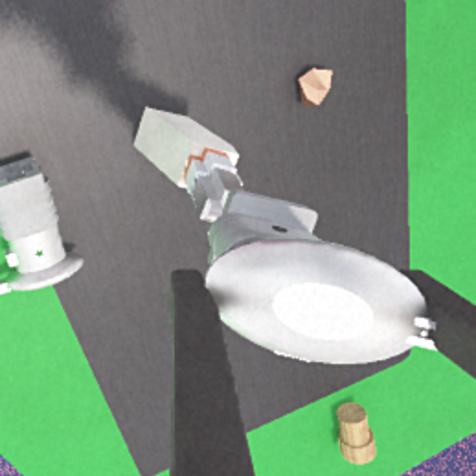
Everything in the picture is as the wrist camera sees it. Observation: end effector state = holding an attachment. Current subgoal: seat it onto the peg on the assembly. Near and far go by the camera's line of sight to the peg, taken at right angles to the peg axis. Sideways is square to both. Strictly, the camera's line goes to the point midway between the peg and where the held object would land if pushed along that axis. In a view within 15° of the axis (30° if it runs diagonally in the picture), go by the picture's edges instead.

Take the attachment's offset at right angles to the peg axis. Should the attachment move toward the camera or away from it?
away

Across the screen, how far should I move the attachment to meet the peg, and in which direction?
7 mm to the left

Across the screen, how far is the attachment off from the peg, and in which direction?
7 mm to the right

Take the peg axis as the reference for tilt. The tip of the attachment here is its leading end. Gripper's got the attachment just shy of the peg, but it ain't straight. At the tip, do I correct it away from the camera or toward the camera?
Toward

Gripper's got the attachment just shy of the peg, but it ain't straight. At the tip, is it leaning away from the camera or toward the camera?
Away

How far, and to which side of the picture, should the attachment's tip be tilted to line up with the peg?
4° to the right

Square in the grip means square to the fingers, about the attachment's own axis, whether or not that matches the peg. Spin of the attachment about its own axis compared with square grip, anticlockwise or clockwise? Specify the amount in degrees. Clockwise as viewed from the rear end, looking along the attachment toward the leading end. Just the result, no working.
12° clockwise
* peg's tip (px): (228, 217)
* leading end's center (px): (256, 235)
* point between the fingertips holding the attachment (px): (294, 289)
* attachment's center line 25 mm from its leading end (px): (271, 253)
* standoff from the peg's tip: 3.3 cm
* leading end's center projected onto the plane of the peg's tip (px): (241, 207)
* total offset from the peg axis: 0.7 cm
